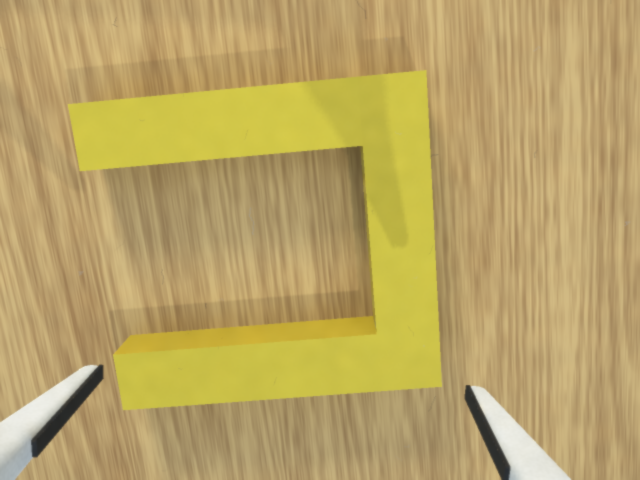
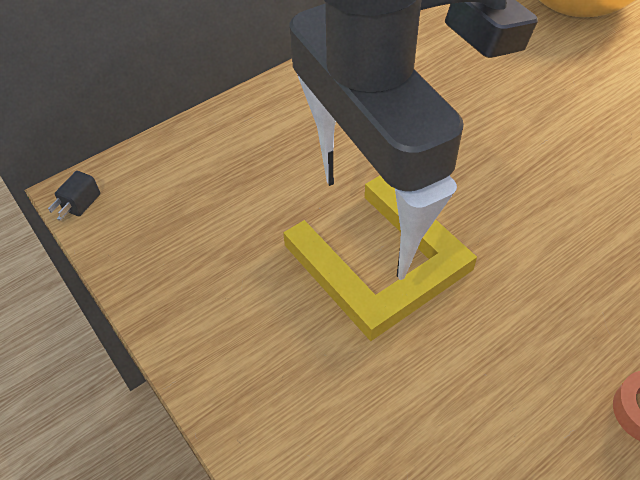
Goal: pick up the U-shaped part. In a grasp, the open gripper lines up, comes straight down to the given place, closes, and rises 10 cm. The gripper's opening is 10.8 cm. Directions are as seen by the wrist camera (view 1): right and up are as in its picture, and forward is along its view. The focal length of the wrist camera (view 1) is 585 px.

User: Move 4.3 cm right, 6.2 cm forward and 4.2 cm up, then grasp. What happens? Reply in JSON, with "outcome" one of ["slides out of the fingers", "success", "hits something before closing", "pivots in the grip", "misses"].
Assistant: {"outcome": "success"}

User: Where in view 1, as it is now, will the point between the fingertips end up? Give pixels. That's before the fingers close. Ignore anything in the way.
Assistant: (399, 240)

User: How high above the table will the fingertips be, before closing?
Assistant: 0.6 cm

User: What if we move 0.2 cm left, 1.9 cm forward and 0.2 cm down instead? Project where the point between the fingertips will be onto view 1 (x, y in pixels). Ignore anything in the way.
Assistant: (280, 374)

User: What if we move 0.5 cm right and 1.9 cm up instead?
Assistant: (299, 316)

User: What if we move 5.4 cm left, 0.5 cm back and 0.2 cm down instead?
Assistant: (95, 394)

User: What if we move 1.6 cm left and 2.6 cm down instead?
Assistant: (231, 468)

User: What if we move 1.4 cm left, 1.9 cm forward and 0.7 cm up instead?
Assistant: (246, 347)

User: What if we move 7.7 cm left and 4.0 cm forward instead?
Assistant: (80, 355)

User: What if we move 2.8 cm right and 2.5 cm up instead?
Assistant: (378, 298)
